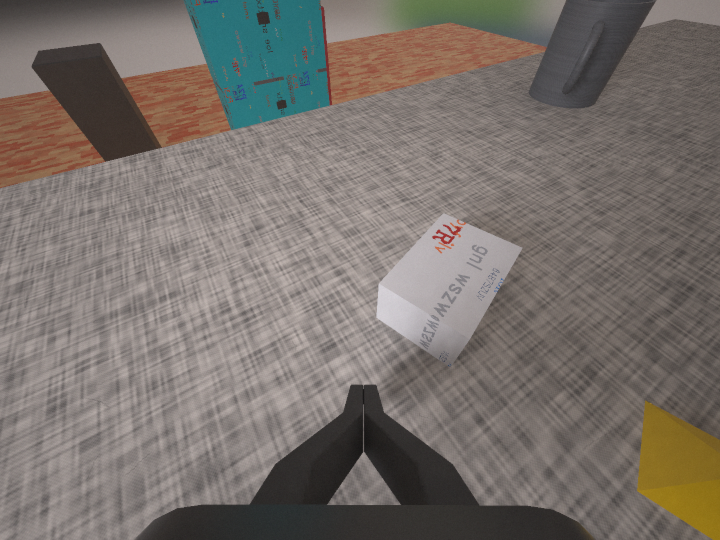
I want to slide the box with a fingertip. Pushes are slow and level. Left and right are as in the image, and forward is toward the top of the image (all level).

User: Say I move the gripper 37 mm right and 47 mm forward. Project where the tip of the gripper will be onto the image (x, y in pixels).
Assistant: [427, 315]

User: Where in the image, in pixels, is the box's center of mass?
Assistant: [446, 284]

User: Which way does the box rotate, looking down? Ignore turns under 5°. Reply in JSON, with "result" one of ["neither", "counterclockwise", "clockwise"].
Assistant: {"result": "neither"}
